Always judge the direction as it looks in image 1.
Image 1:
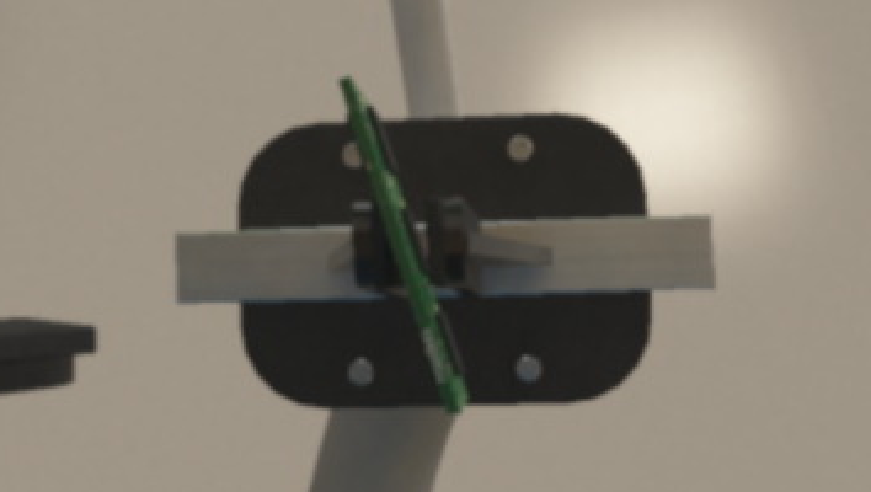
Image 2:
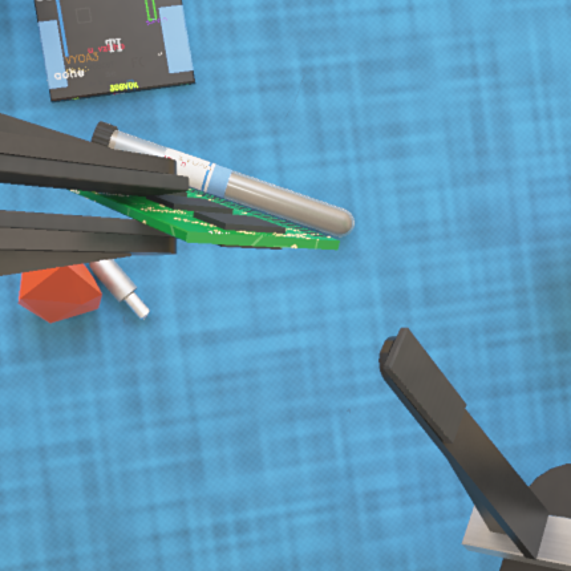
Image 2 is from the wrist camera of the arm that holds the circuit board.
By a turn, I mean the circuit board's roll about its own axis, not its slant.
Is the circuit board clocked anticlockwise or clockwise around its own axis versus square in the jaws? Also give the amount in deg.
anticlockwise, 16.5°
